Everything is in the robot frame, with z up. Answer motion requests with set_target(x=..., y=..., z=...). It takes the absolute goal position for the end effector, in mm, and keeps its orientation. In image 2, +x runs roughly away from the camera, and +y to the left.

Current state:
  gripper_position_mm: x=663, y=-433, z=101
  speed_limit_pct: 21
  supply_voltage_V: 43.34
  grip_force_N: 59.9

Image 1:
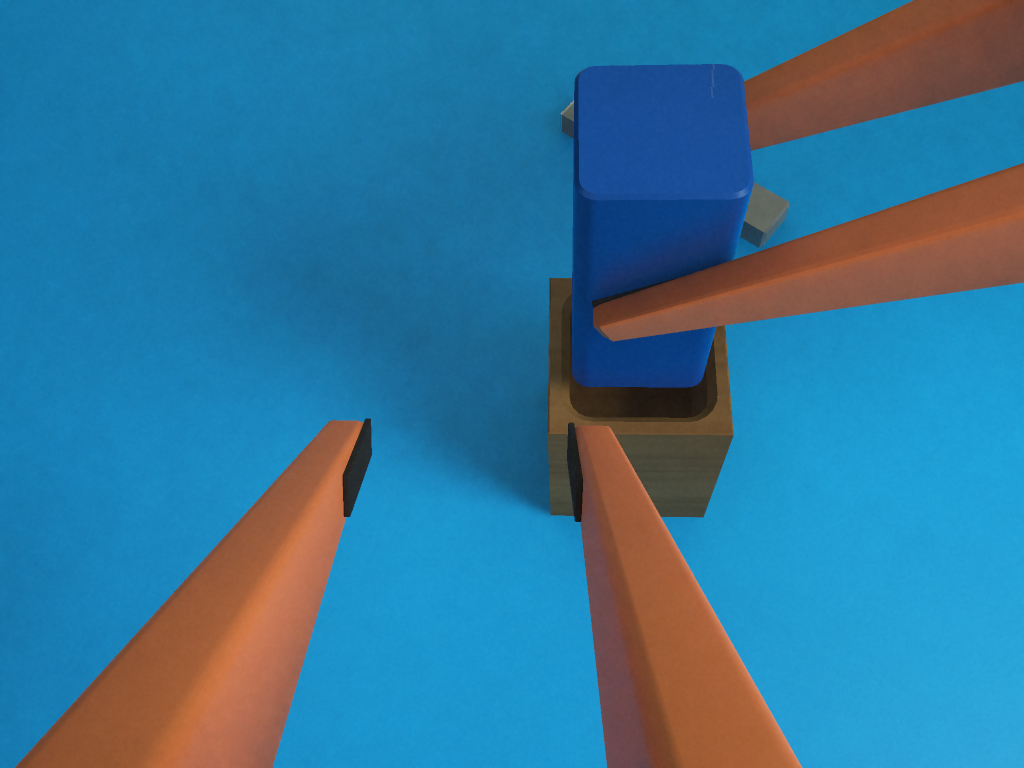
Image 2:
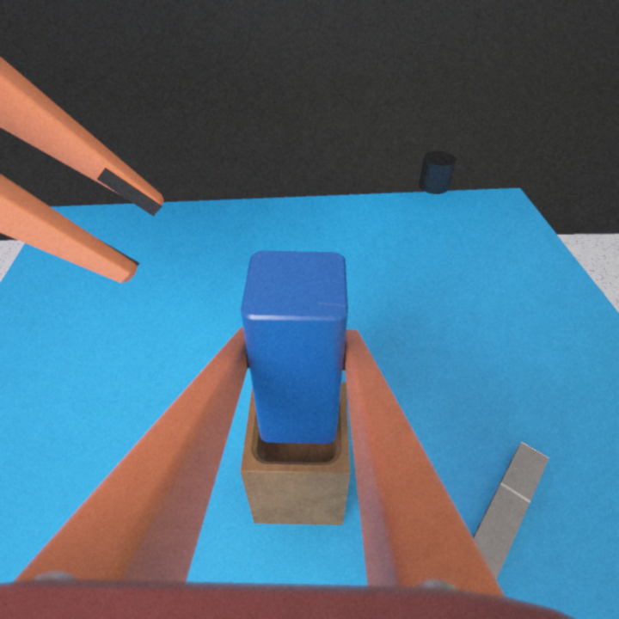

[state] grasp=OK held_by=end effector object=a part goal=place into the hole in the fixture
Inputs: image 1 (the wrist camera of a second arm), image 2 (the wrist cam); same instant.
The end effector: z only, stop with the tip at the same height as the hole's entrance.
set_target(x=663, y=-433, z=92)
